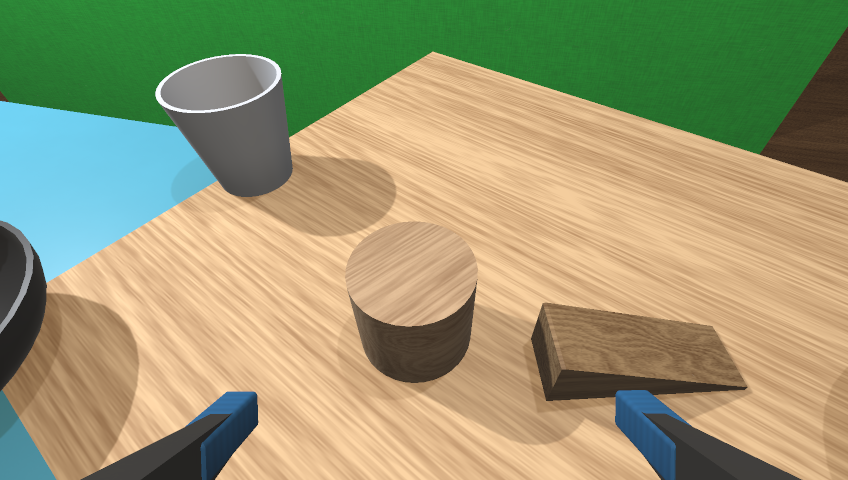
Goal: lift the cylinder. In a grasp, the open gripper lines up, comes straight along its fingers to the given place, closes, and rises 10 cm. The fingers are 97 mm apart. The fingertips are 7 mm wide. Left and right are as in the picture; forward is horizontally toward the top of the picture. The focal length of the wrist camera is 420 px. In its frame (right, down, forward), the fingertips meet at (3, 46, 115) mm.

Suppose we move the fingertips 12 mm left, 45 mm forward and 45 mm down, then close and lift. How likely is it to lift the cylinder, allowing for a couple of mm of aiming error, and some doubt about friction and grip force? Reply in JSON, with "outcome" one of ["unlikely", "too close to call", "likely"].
{"outcome": "unlikely"}
